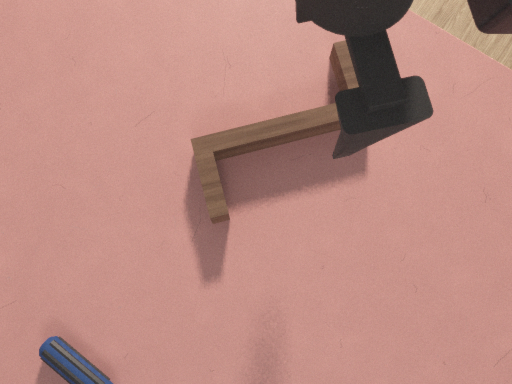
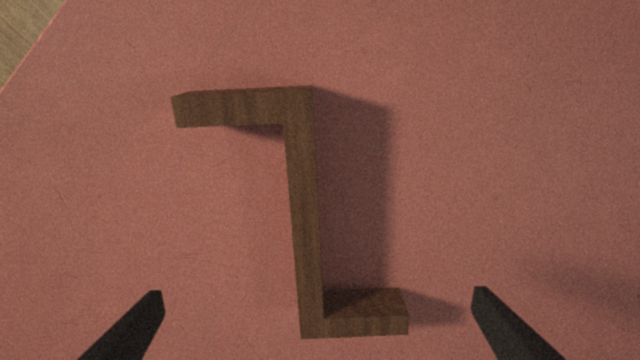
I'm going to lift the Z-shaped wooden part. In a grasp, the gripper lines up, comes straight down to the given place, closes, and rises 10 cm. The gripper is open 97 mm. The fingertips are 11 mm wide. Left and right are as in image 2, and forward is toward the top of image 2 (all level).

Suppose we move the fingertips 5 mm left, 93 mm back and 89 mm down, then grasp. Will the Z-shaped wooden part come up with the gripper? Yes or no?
No

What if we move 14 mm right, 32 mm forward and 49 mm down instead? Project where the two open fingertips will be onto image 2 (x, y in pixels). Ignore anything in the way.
[234, 159] and [467, 157]

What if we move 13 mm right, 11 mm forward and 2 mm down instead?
[203, 269] and [517, 265]

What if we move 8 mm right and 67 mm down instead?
[236, 210] and [431, 208]
